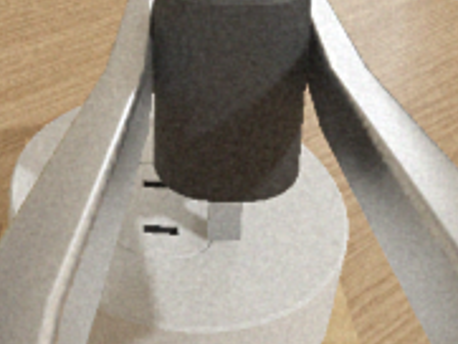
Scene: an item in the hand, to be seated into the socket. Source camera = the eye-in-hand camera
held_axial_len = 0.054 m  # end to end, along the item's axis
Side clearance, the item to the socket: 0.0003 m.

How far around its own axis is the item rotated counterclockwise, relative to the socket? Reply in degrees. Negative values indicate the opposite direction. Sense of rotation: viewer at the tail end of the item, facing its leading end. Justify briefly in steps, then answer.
Across its leading end, its midline runs from [206, 214] to [237, 215]
Matched to the socket, that would run from [206, 215] to [237, 214]
So it's rolled about 2° clockwise
Final answer: -2

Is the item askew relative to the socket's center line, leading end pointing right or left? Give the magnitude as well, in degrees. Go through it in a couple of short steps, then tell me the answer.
Leading end at [222, 214]
30 mm back along its center line: [227, 83]
If it were straight, that would be at [244, 83]
The difference has a component of 17.1 px left
At about 5.41 px/mm, that's 17.1 / 5.41 = 3.2 mm
Its tail end leans asin(3.2 / 30) = 6° that way, so its leading end points right
Final answer: 6° right

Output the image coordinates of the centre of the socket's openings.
[160, 206]

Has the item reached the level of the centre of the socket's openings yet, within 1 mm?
Yes

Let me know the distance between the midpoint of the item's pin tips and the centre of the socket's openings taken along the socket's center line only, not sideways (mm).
0.5

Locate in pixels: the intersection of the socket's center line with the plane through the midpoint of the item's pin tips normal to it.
[160, 204]

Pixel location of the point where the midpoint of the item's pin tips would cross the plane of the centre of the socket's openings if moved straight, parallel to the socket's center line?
[221, 217]
